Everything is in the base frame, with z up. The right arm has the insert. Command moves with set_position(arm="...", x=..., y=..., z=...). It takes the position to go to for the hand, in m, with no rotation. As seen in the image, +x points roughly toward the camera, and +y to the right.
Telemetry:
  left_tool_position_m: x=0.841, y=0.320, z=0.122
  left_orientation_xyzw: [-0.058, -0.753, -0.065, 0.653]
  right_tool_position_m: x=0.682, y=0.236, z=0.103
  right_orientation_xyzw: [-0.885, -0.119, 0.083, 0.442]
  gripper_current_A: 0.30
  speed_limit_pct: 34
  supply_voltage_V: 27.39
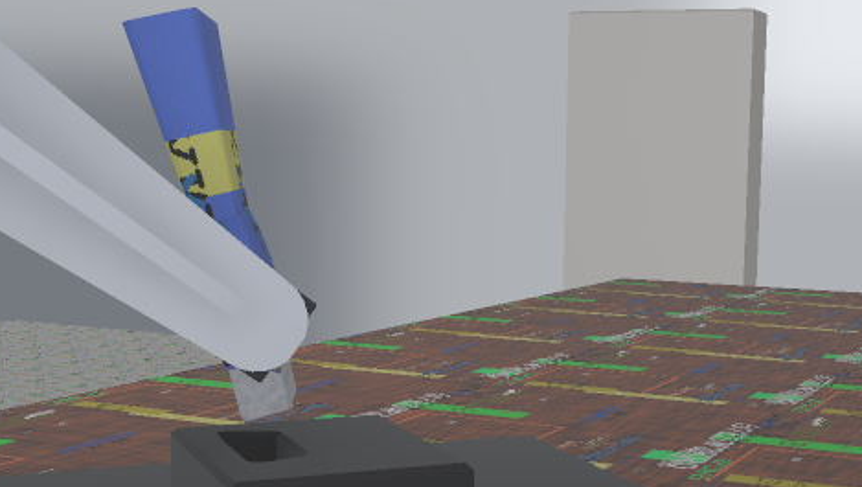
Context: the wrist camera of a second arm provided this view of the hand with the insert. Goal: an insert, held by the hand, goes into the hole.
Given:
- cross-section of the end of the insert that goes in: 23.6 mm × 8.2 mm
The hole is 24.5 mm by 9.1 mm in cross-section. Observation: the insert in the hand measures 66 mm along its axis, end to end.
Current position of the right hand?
x=0.682, y=0.236, z=0.103

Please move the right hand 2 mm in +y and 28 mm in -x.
set_position(arm="right", x=0.654, y=0.238, z=0.103)
